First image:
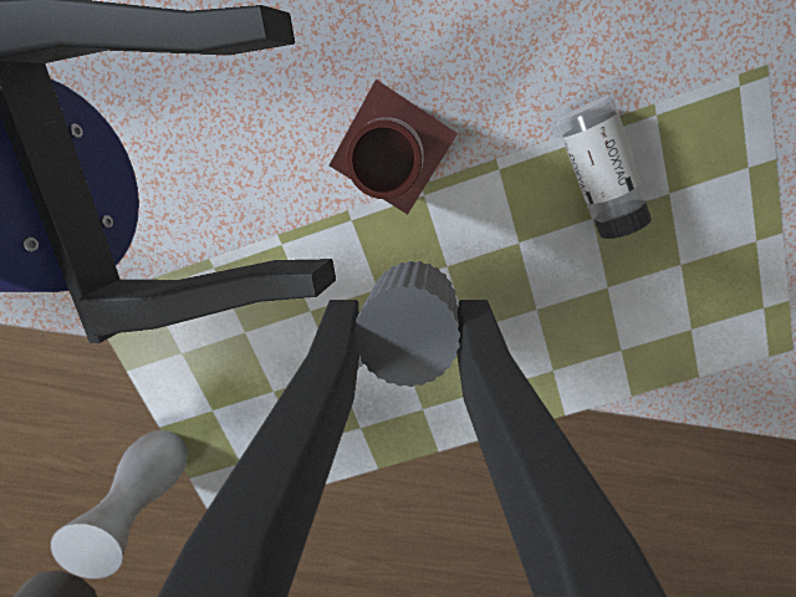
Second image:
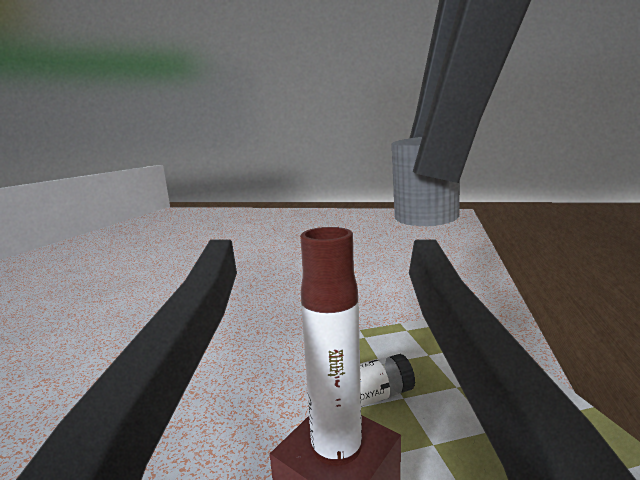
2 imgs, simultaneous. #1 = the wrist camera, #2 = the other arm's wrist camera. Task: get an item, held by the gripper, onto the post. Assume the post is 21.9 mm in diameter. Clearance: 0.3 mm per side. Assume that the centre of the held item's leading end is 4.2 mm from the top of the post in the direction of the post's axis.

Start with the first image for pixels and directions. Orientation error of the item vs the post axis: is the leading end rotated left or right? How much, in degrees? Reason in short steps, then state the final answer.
Leading end at (413,302)
30 mm back along its center line: (406,336)
If it were straight, that would be at (416,342)
The difference has a component of 9.5 px left
At about 4.07 px/mm, that's 9.5 / 4.07 = 2.3 mm
Its tail end leans asin(2.3 / 30) = 4° that way, so its leading end points right
Answer: right, 4°
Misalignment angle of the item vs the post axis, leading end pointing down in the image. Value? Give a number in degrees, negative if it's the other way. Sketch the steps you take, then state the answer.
Leading end at (413,302)
30 mm back along its center line: (406,336)
If it were straight, that would be at (416,342)
The difference has a component of 6.0 px up in the image
At about 3.75 px/mm, that's 6.0 / 3.75 = 1.6 mm
Its tail end leans asin(1.6 / 30) = 3° that way, so its leading end points down in the image
Answer: +3
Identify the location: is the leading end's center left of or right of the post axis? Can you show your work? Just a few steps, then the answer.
Leading end at (413,302), post at (383,160)
Gap along the axis ≈ 4.2 mm
Pushed straight on, it lands at (413,298)
Its miss has a component of 29.6 px right
Scale that way ≈ 3.35 px/mm
Offset = 29.6 / 3.35 = 8.8 mm
Answer: right
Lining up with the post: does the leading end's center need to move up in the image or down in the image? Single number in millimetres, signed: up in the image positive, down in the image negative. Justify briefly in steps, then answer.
Leading end at (413,302), post at (383,160)
Gap along the axis ≈ 4.2 mm
Pushed straight on, it lands at (413,298)
Its miss has a component of 137.5 px down in the image
Scale that way ≈ 3.32 px/mm
Offset = 137.5 / 3.32 = 41.4 mm
Answer: +41.4
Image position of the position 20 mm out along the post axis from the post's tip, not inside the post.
(380,164)
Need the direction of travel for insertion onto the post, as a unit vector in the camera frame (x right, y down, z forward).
[0.00, -0.32, 0.95]
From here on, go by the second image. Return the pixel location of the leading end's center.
(426,216)
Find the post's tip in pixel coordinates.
(326,233)
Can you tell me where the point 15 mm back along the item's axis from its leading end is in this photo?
(425,180)
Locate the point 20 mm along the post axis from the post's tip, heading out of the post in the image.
(324,184)
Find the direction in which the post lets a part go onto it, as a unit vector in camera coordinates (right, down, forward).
[0.05, 0.96, 0.28]
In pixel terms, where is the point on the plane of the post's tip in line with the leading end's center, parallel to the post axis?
(425,225)
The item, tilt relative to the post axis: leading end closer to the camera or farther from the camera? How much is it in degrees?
farther, 5°
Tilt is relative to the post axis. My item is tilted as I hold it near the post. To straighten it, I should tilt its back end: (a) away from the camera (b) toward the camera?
a
